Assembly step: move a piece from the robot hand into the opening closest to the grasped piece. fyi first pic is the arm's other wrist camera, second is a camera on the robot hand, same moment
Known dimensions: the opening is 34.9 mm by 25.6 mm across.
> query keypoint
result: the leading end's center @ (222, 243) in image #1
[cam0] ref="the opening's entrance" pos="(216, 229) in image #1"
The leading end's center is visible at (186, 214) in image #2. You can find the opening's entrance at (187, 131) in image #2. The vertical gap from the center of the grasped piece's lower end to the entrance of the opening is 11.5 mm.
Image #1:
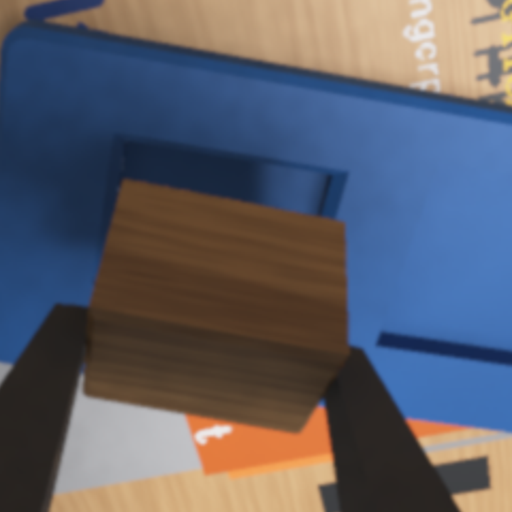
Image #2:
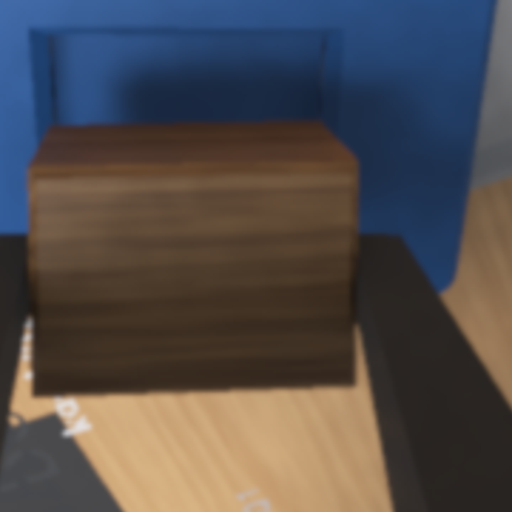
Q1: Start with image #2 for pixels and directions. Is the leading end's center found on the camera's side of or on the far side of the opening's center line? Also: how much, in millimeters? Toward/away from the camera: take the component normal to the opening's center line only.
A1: 4.5 mm to the far side

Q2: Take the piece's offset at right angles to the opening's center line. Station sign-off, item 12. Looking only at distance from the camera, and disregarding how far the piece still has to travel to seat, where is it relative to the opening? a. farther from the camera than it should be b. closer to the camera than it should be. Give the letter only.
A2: a

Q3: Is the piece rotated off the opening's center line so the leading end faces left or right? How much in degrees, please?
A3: 2 degrees left

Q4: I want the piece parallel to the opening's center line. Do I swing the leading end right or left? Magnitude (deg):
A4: 2 degrees right

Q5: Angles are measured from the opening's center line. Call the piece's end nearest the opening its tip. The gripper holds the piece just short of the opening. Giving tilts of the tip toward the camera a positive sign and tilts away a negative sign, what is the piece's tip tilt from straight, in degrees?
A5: -21°

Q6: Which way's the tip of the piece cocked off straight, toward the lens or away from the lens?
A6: Away

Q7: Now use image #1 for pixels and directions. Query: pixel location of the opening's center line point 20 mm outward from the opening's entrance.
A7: (217, 301)

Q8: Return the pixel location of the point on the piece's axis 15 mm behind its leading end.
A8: (211, 329)

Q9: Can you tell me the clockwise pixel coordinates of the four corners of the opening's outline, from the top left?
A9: (124, 145), (334, 180), (298, 305), (105, 276)

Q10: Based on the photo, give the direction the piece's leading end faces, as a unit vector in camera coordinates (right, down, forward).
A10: [0.10, -0.70, 0.71]

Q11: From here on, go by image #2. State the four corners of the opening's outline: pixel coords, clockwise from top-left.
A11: (45, 41), (328, 42), (316, 212), (57, 212)

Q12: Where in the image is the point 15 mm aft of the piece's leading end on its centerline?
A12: (192, 256)

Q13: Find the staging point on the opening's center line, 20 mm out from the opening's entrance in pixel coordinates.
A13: (185, 229)

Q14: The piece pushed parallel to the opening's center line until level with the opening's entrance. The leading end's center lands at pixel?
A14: (187, 160)

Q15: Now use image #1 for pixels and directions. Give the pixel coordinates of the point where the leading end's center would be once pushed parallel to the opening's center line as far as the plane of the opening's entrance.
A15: (221, 207)

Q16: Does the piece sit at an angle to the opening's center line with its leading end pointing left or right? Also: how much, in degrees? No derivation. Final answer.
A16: 7 degrees right
